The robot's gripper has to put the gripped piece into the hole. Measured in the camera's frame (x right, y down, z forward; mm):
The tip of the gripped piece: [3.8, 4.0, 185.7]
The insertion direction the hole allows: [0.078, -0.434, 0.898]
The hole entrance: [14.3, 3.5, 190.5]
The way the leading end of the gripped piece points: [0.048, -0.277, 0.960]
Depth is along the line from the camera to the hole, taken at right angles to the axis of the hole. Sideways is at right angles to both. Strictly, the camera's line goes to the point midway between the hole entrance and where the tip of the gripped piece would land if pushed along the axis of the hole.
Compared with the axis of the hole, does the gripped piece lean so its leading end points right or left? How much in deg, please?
1 deg left
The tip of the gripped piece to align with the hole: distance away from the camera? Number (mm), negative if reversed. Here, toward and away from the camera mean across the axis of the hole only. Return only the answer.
1.1
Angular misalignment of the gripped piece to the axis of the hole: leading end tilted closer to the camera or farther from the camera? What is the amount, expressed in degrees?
10 deg farther
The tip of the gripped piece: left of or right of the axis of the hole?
Left
